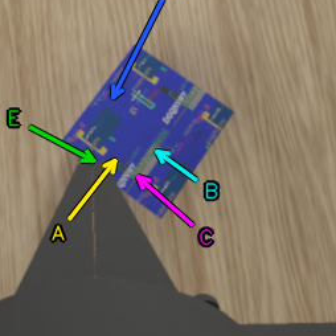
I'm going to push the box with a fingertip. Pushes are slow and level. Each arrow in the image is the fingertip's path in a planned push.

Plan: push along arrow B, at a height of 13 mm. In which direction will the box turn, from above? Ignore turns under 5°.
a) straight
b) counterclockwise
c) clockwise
a
